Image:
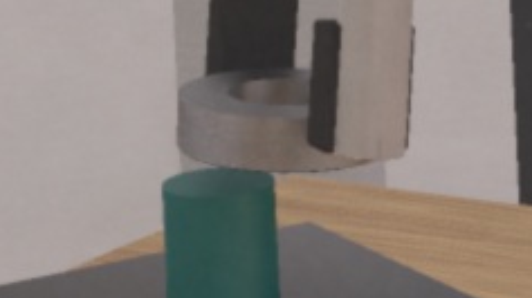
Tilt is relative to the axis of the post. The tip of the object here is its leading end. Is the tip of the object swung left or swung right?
It's swung left.
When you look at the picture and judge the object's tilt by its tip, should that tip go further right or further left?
The tip should go further right.
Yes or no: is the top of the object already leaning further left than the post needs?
no
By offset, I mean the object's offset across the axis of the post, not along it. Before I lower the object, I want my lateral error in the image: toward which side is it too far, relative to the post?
The right.
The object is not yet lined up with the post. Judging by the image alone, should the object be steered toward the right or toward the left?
Toward the left
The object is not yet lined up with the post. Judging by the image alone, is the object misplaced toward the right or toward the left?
Toward the right
